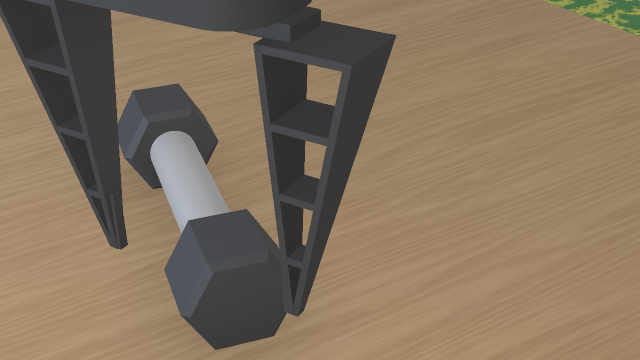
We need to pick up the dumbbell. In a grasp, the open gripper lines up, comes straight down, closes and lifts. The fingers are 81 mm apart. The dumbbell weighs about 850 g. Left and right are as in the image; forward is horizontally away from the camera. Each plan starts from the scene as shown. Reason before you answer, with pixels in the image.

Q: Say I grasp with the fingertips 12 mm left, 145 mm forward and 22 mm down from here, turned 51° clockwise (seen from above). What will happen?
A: Open fingertips: (210, 120) and (214, 190)
Their height above the table: 11 mm
Way in: a finger hits the dumbbell at (208, 171).
Answer: A finger hits the dumbbell on the way in.

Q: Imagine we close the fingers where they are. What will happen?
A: Open fingertips: (124, 247) and (287, 308)
Their height above the table: 33 mm
Way in: clear.
The fingers overlap it by 10 mm from their tips.
They meet a corner or a slope.
That's too steep for friction to hold.
Answer: It slips out as the fingers close.
